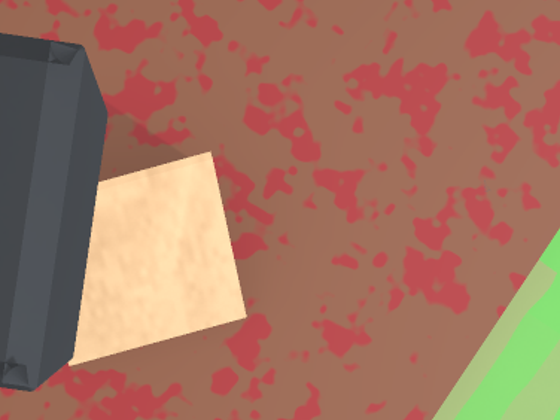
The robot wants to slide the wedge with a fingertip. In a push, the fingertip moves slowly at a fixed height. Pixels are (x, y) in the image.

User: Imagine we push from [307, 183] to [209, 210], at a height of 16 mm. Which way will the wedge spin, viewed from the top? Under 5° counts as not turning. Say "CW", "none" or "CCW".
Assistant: none
